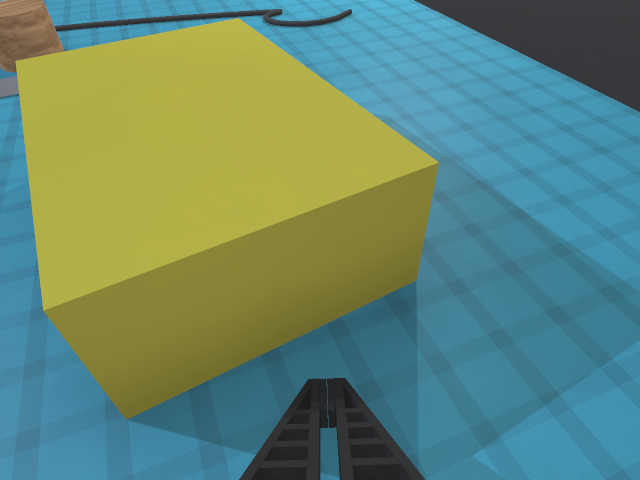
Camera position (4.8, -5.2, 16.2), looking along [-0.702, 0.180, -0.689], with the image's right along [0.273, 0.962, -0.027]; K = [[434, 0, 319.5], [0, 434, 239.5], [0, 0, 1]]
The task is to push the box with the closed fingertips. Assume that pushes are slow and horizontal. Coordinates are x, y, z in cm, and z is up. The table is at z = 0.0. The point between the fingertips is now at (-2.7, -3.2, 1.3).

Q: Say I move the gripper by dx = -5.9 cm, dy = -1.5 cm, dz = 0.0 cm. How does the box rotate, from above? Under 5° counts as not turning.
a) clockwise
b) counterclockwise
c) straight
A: c
